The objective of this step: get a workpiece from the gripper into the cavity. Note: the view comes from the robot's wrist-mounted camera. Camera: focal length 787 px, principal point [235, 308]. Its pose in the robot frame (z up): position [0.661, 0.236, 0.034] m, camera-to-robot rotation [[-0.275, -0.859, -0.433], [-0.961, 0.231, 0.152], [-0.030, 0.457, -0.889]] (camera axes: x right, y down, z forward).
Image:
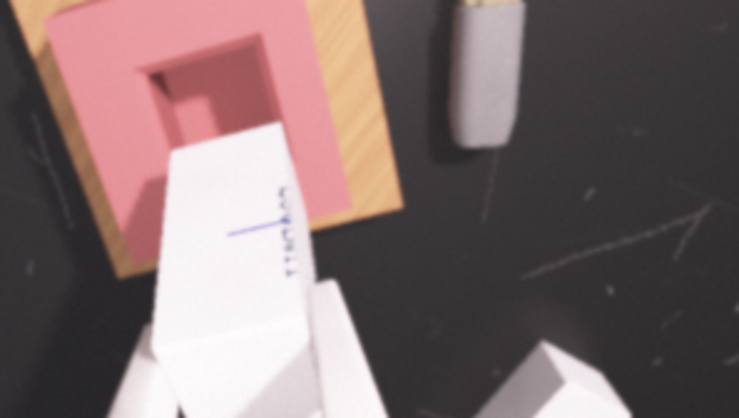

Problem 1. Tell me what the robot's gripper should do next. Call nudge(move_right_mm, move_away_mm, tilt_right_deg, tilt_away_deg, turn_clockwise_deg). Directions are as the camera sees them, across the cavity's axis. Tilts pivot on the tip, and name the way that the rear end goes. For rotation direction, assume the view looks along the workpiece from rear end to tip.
nudge(-7.0, -9.5, -4, -13, 0)
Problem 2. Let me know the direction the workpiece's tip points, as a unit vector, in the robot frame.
[0.24, -0.03, -0.97]
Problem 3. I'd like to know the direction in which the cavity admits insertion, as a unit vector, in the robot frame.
[0.00, 0.00, -1.00]
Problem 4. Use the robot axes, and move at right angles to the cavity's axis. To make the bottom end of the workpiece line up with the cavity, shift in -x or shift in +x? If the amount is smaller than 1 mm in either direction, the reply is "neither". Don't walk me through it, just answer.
+x
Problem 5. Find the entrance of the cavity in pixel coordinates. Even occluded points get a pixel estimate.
[214, 116]
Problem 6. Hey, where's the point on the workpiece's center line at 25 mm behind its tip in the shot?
[243, 259]
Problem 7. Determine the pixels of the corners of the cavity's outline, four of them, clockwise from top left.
[144, 76], [254, 44], [283, 154], [178, 182]
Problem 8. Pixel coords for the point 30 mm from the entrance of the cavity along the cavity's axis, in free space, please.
[205, 159]
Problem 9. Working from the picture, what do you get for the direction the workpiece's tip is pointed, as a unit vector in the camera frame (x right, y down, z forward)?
[-0.01, -0.66, 0.75]
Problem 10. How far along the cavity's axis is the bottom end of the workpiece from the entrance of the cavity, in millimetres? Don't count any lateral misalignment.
Can't tell exactly when looking along the axis: probably 0 to 16 mm. A look from the side would settle it.
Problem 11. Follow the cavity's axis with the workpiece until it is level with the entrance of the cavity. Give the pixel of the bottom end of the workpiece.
[242, 166]
